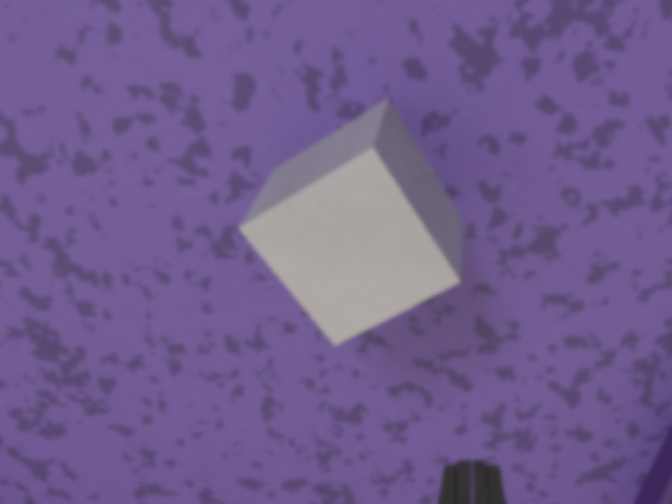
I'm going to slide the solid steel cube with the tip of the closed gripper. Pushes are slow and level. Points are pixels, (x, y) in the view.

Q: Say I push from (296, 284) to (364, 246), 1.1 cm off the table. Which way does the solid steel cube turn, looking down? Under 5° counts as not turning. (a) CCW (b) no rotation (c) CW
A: a
